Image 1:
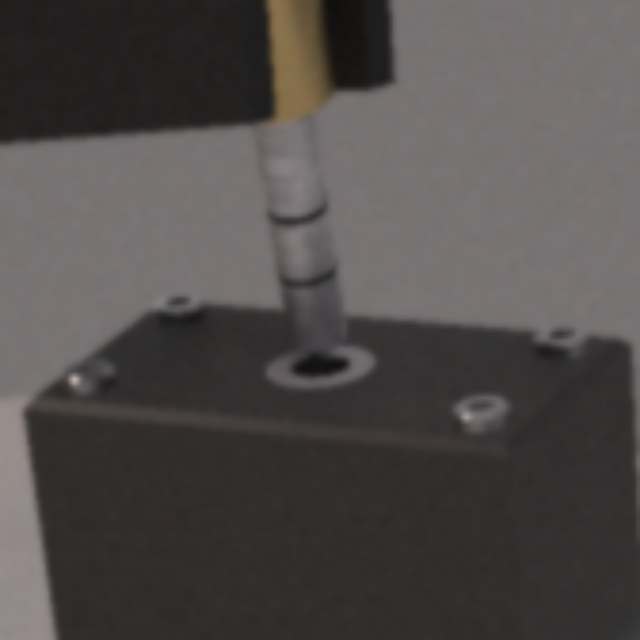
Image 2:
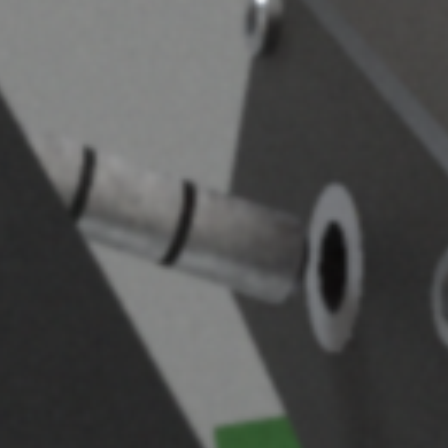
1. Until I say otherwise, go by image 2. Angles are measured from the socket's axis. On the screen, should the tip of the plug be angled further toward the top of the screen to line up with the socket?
Yes
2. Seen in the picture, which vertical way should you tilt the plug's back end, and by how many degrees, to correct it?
Down, 12°
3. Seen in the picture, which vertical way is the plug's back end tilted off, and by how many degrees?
Up, 12°
